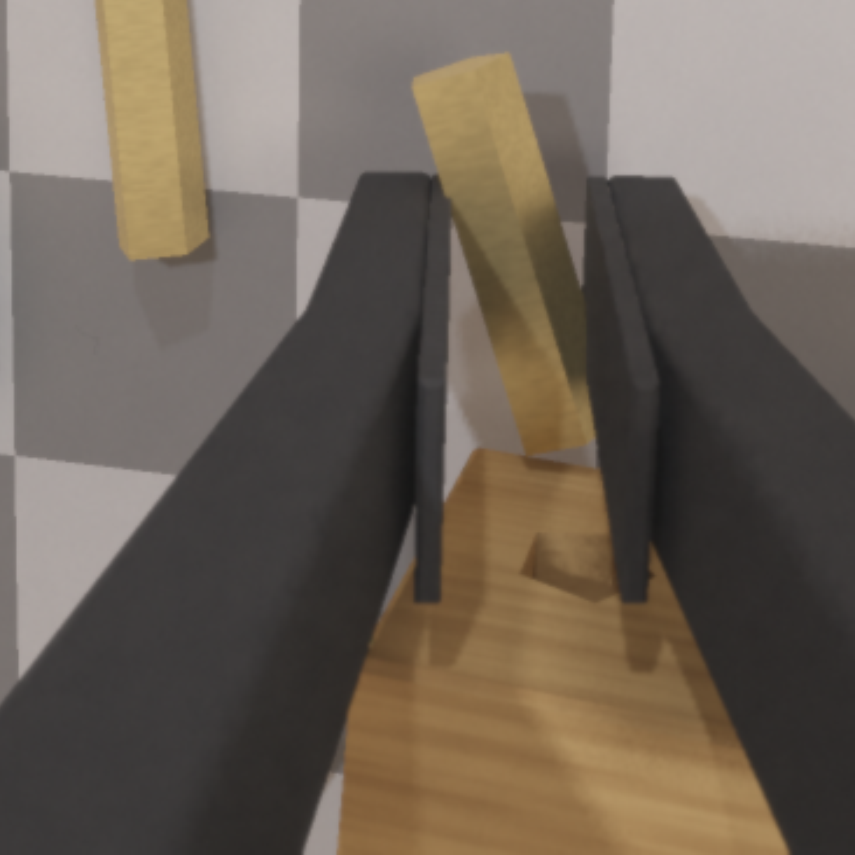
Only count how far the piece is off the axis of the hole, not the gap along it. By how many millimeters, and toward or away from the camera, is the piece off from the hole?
16.7 mm away from the camera.
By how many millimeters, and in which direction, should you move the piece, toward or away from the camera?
16.7 mm toward the camera
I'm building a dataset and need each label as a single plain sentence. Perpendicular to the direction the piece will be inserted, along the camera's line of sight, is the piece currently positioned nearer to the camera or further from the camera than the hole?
It is positioned further from the camera.
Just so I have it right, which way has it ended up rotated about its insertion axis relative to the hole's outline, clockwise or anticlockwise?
Anticlockwise
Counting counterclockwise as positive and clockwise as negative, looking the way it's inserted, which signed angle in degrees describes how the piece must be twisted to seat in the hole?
-14°
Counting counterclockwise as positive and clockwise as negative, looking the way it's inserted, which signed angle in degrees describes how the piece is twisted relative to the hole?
14°
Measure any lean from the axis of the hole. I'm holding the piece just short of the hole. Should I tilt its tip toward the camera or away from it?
Away from the camera.
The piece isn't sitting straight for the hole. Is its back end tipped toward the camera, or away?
Away
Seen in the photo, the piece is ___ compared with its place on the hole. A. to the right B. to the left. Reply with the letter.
B
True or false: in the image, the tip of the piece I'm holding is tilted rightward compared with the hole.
True
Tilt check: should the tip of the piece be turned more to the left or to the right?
left
